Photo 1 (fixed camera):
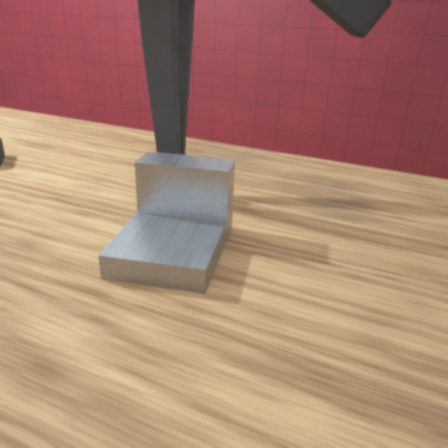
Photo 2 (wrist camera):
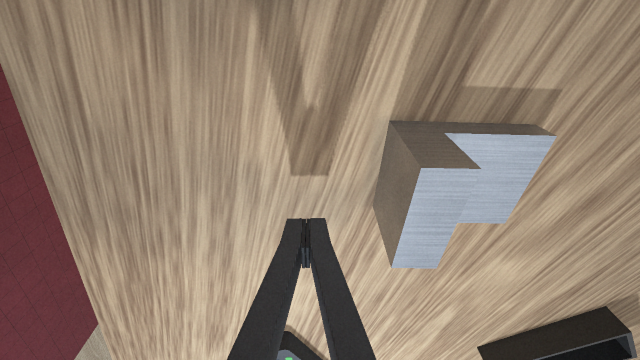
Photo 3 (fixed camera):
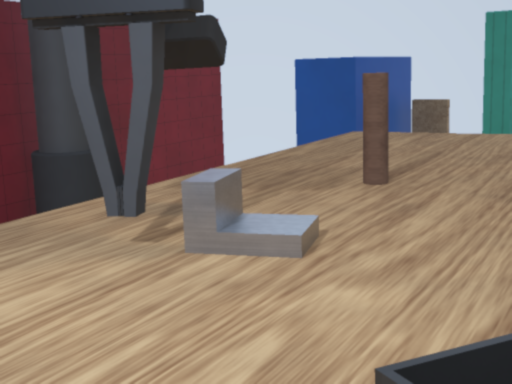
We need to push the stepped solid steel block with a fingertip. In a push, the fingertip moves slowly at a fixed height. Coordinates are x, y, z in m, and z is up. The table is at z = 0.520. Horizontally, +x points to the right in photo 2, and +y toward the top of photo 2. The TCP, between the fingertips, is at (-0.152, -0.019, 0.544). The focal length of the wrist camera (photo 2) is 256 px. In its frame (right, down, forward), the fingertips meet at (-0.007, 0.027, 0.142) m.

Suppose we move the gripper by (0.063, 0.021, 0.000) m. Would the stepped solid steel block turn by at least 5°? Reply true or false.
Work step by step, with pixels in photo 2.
The push goes from (306, 228) to (428, 198).
In photo 2, it goes mostly right.
The center of mass is at (439, 185). Projected to the push's height, it's at (445, 193).
The push's line passes through the center of mass.
Pushing right, through the center of mass, slides it with almost no turn.
Answer: false

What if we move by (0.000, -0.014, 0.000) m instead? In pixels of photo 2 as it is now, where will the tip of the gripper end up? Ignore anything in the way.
(307, 245)

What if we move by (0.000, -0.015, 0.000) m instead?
(307, 248)
